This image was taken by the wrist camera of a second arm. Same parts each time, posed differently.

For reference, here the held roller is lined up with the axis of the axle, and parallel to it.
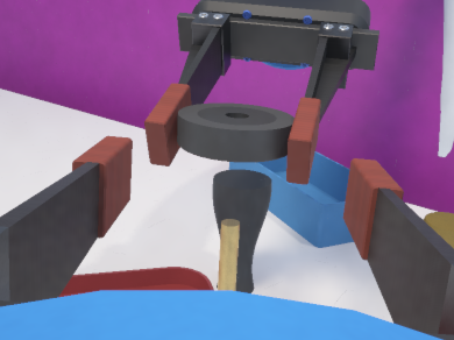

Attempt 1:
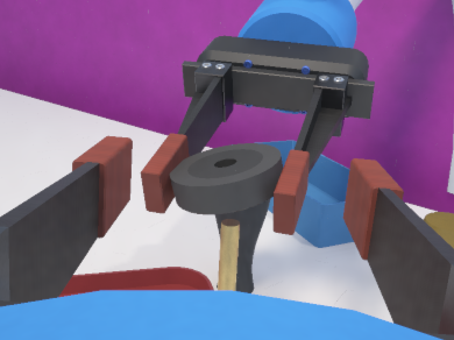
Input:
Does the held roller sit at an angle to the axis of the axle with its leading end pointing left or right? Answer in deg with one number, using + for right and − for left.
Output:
14.0
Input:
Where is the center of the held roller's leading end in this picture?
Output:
[230, 190]
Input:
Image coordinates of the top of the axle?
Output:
[230, 222]
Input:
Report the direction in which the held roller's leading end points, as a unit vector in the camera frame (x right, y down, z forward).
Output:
[0.16, 0.92, 0.35]
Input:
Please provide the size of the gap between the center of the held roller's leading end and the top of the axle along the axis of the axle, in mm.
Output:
15 mm

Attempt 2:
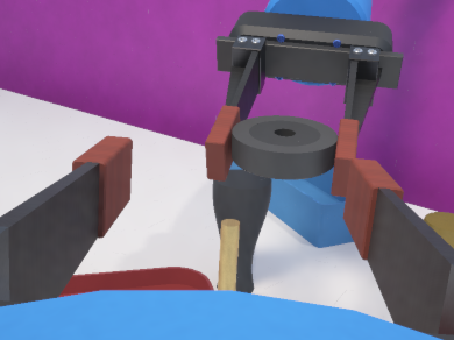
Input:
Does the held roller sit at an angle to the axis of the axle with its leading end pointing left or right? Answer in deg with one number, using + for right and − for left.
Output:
1.5
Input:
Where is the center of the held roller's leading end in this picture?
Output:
[283, 158]
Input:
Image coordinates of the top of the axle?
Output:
[230, 222]
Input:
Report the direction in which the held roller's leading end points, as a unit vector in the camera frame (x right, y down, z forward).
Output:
[-0.05, 0.91, 0.40]
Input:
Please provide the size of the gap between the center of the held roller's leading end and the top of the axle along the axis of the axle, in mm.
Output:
25 mm

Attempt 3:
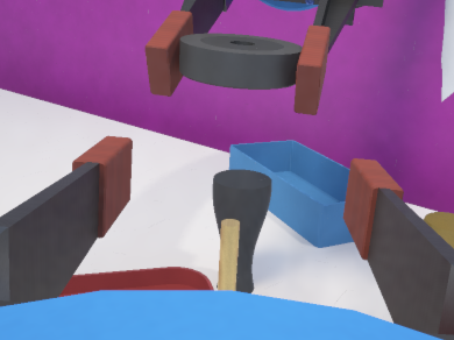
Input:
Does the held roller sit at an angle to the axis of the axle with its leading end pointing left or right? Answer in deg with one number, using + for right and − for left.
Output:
-0.5
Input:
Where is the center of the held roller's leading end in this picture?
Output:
[240, 75]
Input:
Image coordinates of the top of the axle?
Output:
[230, 222]
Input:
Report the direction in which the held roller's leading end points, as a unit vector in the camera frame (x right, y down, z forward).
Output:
[-0.09, 0.93, 0.36]
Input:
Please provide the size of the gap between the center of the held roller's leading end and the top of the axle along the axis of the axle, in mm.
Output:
67 mm

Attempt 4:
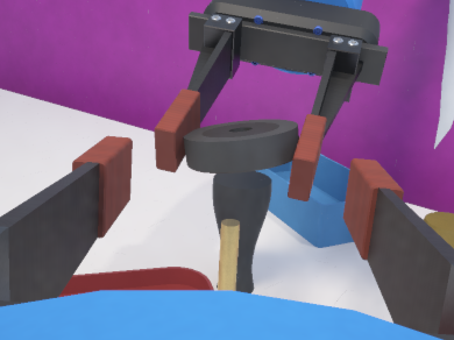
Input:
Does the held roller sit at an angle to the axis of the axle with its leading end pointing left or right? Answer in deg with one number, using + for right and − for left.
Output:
9.8
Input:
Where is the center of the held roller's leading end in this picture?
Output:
[243, 159]
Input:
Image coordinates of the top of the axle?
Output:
[230, 222]
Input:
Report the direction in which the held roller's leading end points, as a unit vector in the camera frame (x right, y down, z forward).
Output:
[0.10, 0.97, 0.23]
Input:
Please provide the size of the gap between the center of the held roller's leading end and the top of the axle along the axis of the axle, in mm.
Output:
30 mm

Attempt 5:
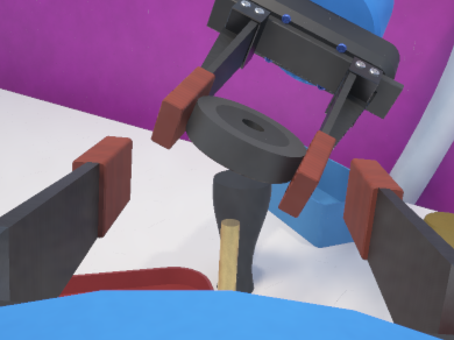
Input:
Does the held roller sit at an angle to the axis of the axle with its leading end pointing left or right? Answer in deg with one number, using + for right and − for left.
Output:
-21.5
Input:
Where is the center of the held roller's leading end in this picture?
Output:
[239, 152]
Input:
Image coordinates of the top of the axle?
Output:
[230, 222]
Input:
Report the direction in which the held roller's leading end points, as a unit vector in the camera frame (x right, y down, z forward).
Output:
[-0.44, 0.84, 0.32]
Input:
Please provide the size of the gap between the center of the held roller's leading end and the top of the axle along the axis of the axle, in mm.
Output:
35 mm

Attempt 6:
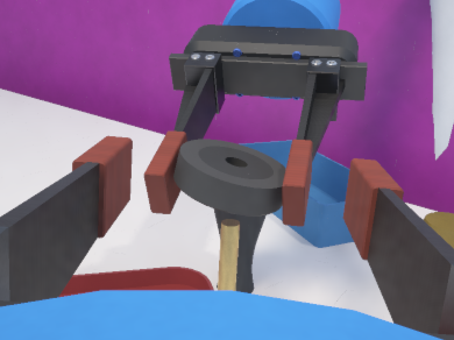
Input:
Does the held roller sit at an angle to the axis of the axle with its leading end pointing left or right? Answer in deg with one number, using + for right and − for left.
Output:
-11.7
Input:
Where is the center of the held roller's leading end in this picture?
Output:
[228, 188]
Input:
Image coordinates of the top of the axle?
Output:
[230, 222]
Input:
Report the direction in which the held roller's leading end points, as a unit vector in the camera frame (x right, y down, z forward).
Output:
[-0.28, 0.90, 0.33]
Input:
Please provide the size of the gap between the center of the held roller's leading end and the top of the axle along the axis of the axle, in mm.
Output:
16 mm
